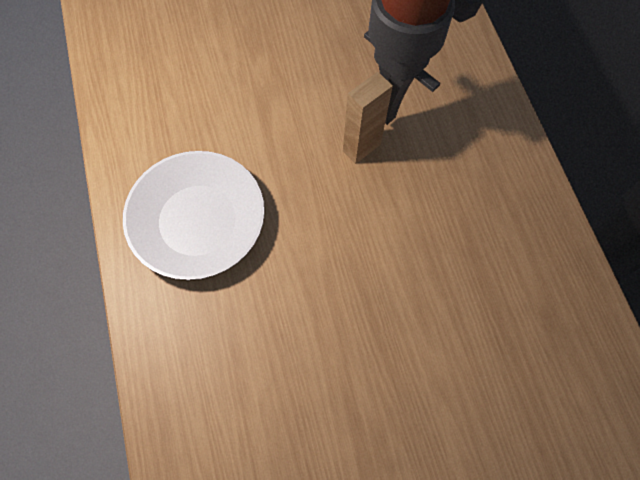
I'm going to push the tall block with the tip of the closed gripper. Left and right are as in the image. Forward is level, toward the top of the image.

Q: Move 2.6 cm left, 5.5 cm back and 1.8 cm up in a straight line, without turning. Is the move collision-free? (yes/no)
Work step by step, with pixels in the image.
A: Path of the gripper's tip: (388, 120) to (369, 153)
Height above the table: 1.0 cm to 2.9 cm
After 1.2 cm, a finger hits the tall block at (377, 71).
Answer: no
